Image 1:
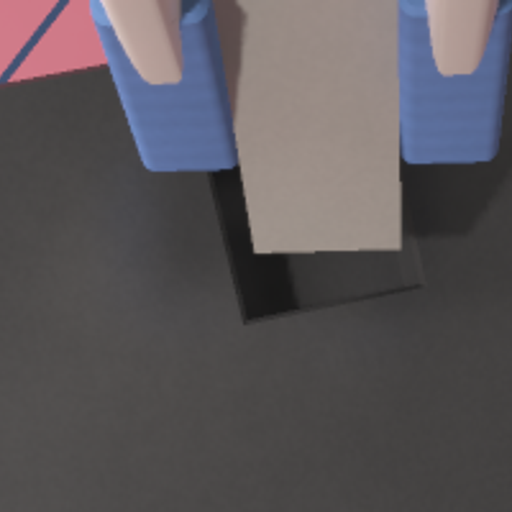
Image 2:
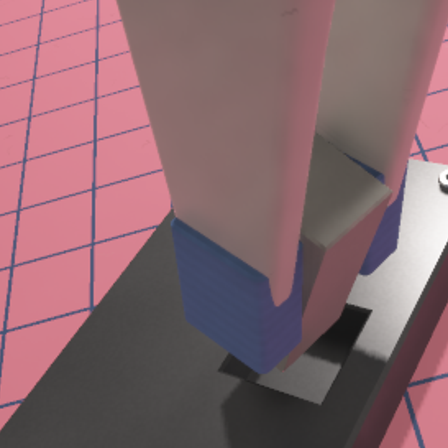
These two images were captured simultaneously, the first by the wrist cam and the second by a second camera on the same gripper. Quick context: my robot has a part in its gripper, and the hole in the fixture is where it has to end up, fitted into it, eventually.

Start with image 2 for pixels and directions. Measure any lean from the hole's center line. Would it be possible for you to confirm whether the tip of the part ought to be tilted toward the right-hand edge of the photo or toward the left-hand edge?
It ought to be tilted toward the right-hand edge.
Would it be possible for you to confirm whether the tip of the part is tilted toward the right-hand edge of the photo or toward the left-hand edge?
It is tilted toward the left-hand edge.
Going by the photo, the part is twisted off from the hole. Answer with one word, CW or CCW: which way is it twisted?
CW
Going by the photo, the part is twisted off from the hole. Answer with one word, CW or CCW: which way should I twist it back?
CCW
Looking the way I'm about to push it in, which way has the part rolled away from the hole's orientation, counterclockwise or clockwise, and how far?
Clockwise, 13°.
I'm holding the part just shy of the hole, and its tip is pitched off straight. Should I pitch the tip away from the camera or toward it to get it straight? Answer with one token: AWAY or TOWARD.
TOWARD
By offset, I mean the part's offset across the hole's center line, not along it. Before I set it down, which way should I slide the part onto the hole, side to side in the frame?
Right
